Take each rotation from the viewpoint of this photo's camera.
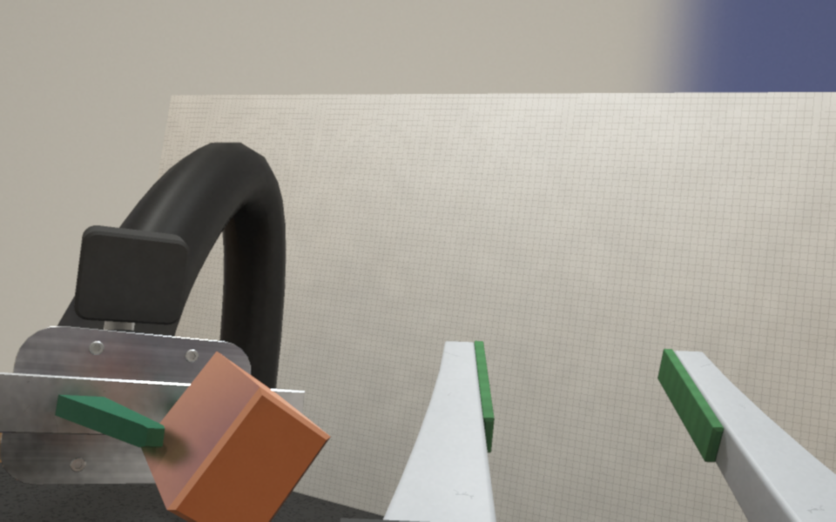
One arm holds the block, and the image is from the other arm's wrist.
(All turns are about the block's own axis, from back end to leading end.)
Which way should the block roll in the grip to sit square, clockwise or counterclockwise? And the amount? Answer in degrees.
29° counterclockwise
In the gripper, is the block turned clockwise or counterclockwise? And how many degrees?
29° clockwise
